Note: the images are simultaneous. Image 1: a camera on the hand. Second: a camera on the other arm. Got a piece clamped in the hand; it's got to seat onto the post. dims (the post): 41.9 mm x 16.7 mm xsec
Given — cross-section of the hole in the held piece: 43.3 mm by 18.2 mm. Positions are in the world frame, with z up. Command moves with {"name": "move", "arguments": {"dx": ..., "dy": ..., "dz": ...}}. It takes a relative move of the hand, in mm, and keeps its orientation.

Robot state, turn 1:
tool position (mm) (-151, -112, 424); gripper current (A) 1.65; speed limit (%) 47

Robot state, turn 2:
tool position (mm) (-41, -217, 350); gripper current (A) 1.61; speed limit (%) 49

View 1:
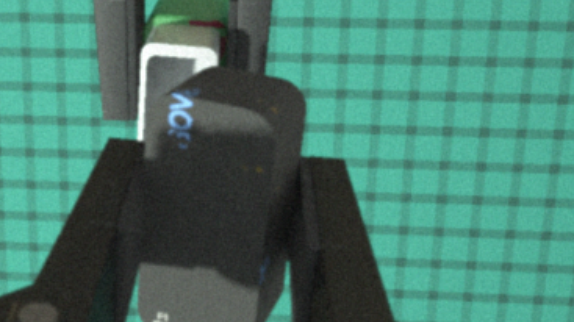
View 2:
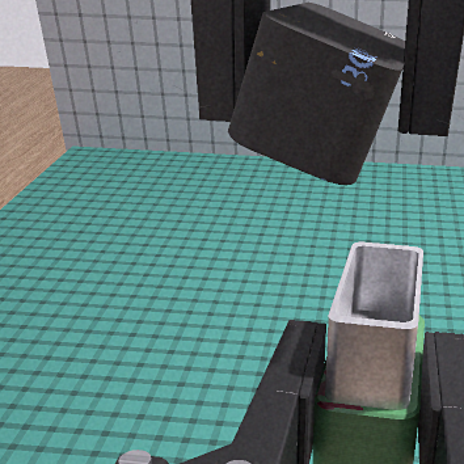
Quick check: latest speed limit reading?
49%

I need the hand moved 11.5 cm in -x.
{"name": "move", "arguments": {"dx": -115, "dy": 0, "dz": 0}}
